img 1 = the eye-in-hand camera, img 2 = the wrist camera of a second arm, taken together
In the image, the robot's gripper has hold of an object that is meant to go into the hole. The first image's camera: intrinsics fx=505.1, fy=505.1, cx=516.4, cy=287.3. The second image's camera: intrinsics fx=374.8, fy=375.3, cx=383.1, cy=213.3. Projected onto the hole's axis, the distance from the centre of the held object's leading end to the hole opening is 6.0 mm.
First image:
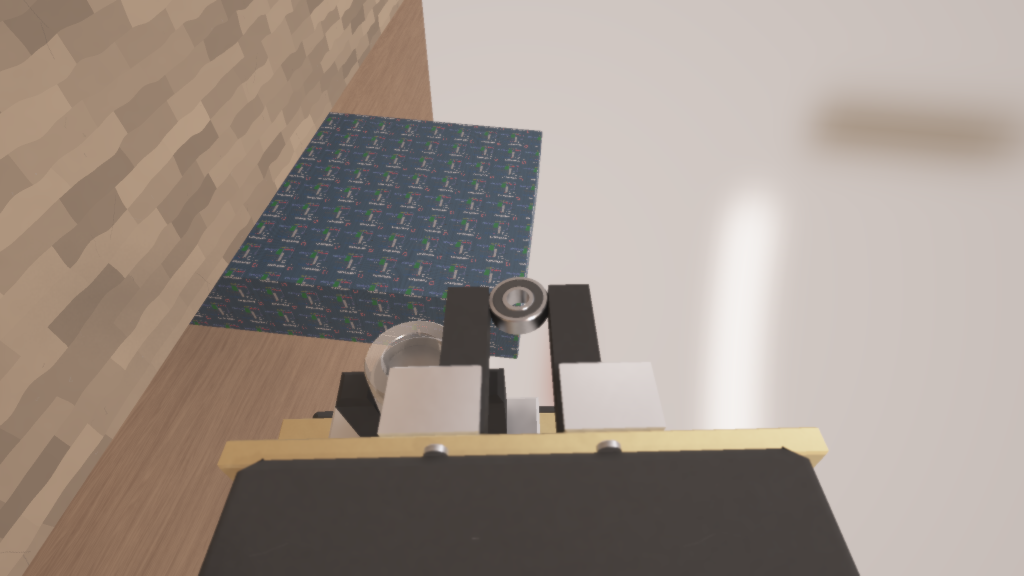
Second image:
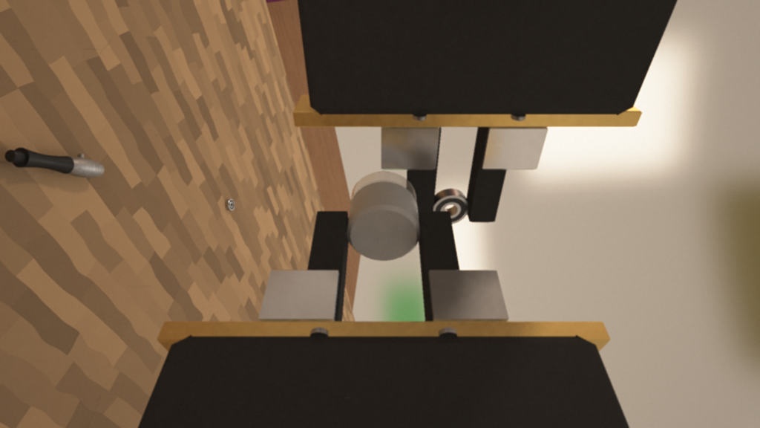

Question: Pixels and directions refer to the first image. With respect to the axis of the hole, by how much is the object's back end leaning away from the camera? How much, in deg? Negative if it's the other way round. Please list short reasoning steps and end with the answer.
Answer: If it were straight, the object would be seen about 41° from end-on
It's seen about 40° from end-on
Its back end leans 41 - 40 = 1° closer to the camera, so its leading end points farther from the camera
Final answer: -1
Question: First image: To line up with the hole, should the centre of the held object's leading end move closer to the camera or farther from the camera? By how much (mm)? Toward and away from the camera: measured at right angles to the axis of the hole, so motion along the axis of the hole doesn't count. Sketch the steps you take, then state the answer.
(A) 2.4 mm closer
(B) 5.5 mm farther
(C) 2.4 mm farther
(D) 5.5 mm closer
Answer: The first image: leading end at (519, 311), hole at (412, 356)
The second image: leading end at (450, 210), hole at (383, 198)
Let g be the gap along the axis, d the offset away from the first image's camera, and s the offset to the right in the first image
s ≈ 30.9 mm
In the first image it looks 3.6 mm out along the axis: 0.62 g + 0.78 d - 0.14 s = 3.6
In the second image it looks -5.2 mm out along the axis: 0.57 g - 0.81 d - 0.13 s = -5.2
Solving: g = 5.8 mm, d = 5.5 mm
Final answer: D
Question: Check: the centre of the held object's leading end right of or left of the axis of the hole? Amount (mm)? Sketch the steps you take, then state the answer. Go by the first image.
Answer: Leading end at (519, 311), hole at (412, 356)
Gap along the axis ≈ 6.0 mm
Pushed straight in, it lands at (519, 324)
Its miss has a component of 110.5 px right
Scale that way ≈ 3.58 px/mm
Offset = 110.5 / 3.58 = 30.9 mm
Final answer: 30.9 mm right
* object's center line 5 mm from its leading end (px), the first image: (518, 299)
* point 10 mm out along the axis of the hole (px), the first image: (406, 334)
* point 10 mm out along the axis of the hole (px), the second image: (383, 185)
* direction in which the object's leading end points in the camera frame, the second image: [0.07, 0.62, -0.78]
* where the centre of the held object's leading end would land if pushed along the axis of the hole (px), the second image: (452, 218)
